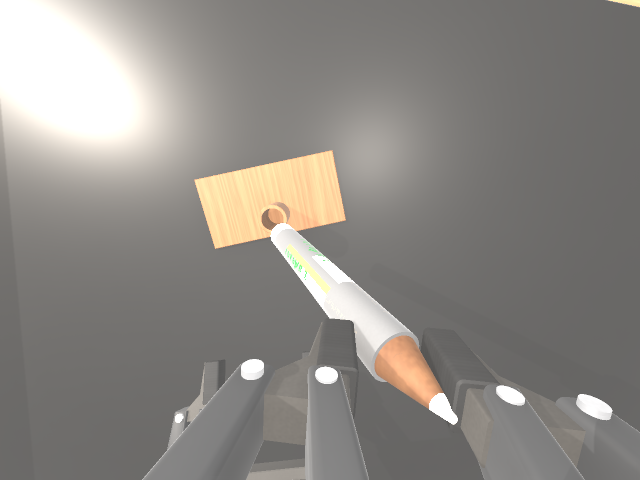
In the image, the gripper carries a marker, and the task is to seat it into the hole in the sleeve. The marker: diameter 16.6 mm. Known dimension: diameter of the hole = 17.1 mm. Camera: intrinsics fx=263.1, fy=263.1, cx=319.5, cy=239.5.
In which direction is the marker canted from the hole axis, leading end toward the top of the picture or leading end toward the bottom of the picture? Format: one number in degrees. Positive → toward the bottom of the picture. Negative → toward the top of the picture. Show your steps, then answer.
Leading end at [282, 234]
50 mm back along its center line: [305, 260]
If it were straight, that would be at [273, 251]
The difference has a component of 10.4 px toward the bottom of the picture
At about 1.84 px/mm, that's 10.4 / 1.84 = 5.7 mm
Its tail end leans asin(5.7 / 50) = 7° that way, so its leading end points toward the top of the picture
=> -7
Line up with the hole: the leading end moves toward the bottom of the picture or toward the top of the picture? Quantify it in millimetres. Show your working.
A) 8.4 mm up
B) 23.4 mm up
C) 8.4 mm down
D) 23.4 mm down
Leading end at [282, 234], hole at [272, 219]
Gap along the axis ≈ 19.9 mm
Pushed straight in, it lands at [284, 230]
Its miss has a component of 10.7 px toward the bottom of the picture
Scale that way ≈ 1.28 px/mm
Offset = 10.7 / 1.28 = 8.4 mm
=> A
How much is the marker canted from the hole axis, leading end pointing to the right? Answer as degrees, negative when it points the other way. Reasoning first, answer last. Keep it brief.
Leading end at [282, 234]
50 mm back along its center line: [305, 260]
If it were straight, that would be at [273, 251]
The difference has a component of 31.7 px to the right
At about 1.91 px/mm, that's 31.7 / 1.91 = 16.6 mm
Its tail end leans asin(16.6 / 50) = 19° that way, so its leading end points to the left
=> -19
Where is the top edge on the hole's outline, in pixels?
[272, 208]
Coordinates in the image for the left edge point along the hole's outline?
[261, 219]
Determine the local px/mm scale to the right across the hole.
1.3
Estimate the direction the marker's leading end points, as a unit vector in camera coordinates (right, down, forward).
[-0.38, -0.29, 0.88]
